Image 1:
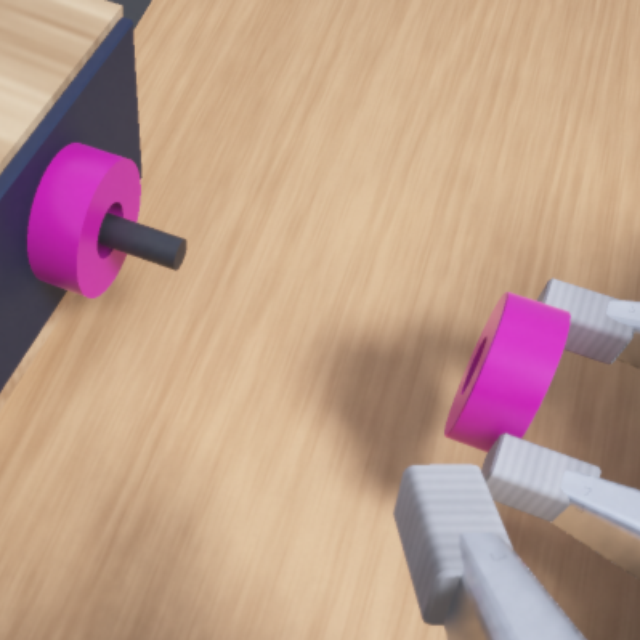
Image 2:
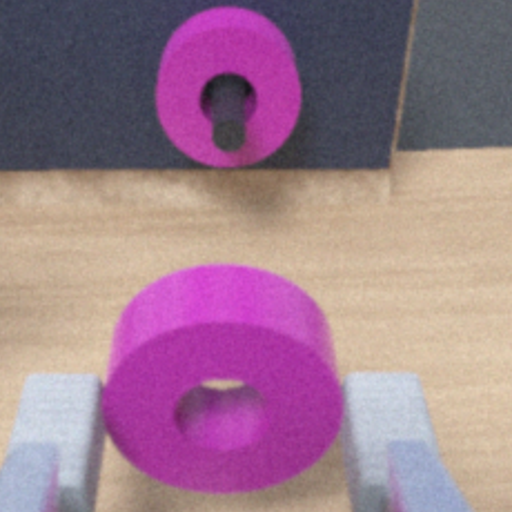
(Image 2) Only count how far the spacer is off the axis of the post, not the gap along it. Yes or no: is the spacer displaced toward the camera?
No

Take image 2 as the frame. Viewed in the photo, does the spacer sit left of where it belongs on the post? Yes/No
Yes
